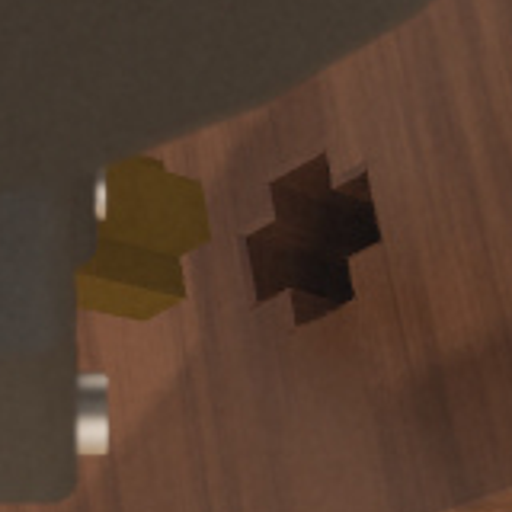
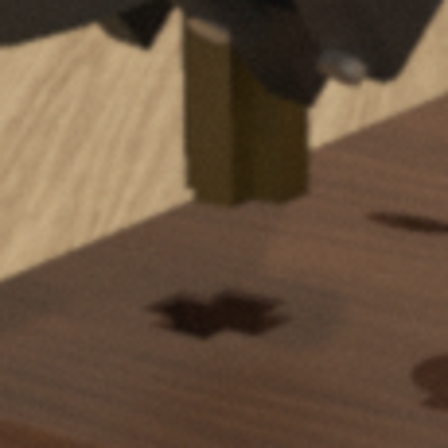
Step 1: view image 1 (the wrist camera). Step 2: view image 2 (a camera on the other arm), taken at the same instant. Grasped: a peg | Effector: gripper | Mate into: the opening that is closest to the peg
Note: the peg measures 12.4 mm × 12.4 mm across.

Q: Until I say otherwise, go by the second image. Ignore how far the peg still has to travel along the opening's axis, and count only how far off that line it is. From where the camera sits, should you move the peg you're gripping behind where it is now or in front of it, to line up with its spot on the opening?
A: In front

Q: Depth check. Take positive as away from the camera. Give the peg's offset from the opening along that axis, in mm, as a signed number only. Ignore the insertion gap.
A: +5.3

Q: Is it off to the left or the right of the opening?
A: right

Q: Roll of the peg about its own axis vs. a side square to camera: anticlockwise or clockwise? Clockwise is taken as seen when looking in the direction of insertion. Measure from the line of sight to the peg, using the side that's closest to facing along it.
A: clockwise

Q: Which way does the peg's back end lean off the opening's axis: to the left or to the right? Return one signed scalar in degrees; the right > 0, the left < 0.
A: -1
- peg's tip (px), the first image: (153, 240)
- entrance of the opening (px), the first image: (305, 237)
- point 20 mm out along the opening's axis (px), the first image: (135, 181)
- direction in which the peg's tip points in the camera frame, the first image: [0.74, 0.20, 0.65]
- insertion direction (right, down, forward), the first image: [0.73, 0.23, 0.64]
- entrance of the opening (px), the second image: (217, 313)
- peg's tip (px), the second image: (246, 191)
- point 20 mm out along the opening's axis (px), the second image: (216, 137)
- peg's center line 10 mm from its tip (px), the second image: (245, 102)
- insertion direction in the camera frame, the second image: [0.09, 0.94, 0.32]
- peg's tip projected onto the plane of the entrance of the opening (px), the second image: (247, 296)
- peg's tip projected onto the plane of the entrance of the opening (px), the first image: (253, 270)

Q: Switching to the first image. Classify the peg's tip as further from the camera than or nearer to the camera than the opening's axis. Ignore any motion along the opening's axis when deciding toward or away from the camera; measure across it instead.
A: further

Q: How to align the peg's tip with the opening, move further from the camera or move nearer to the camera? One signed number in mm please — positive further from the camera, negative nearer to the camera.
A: -4.6
